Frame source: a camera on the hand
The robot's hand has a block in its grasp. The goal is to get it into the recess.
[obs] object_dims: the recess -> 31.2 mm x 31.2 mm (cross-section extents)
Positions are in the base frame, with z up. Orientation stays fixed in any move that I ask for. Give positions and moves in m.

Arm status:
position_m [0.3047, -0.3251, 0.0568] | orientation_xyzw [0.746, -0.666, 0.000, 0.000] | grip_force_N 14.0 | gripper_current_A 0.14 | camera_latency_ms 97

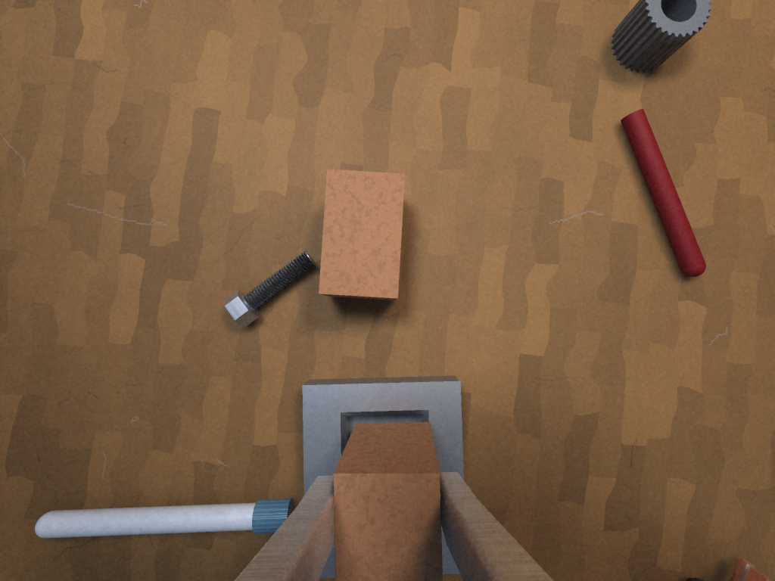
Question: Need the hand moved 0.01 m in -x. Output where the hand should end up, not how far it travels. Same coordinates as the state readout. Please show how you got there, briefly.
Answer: Now at [0.3047, -0.3251, 0.0568]
Move by [-0.0100, 0.0000, 0.0000]
x: 0.3047 - 0.0100 = 0.2947
y: -0.3251 + 0.0000 = -0.3251
z: 0.0568 + 0.0000 = 0.0568
=> [0.2947, -0.3251, 0.0568]
